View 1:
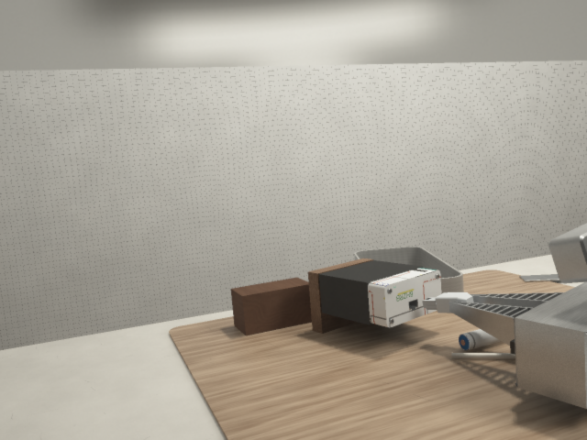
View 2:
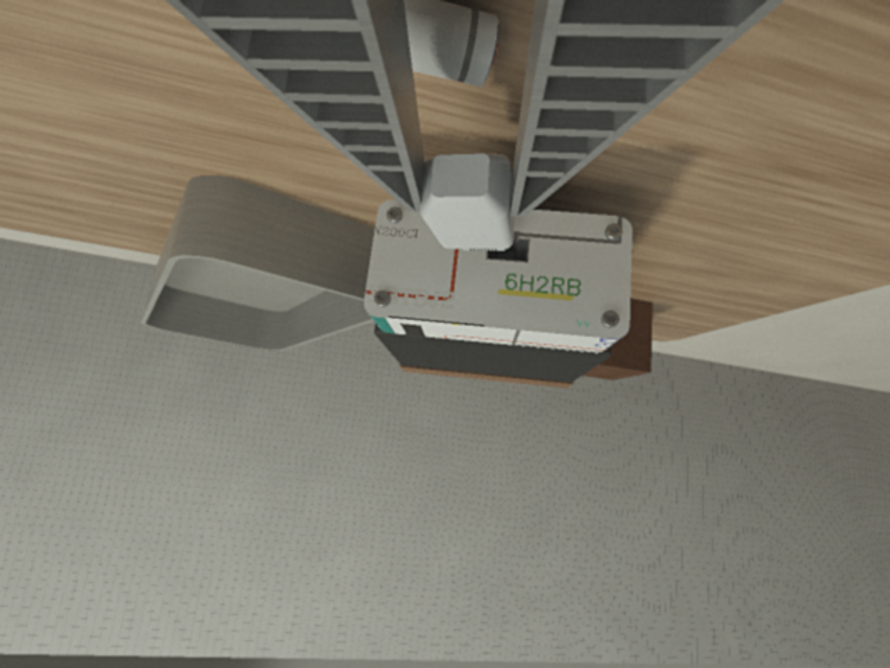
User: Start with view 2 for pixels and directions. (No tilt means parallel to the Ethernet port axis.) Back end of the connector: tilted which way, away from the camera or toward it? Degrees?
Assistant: Toward the camera, 7°

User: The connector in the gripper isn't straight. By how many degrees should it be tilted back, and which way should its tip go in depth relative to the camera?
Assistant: 7°, tip toward the camera

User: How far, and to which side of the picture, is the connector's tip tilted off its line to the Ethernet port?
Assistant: 7° to the right

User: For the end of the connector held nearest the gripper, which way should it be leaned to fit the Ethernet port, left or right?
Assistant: right

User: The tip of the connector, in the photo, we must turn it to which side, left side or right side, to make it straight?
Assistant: left

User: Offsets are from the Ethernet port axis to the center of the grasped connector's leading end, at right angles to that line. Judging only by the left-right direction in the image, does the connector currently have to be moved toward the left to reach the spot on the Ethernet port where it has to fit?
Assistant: No

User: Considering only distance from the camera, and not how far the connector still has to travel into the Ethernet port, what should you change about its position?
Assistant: Move it farther from the camera

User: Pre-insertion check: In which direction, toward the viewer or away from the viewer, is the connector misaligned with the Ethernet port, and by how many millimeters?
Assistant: Toward the viewer, 1.3 mm
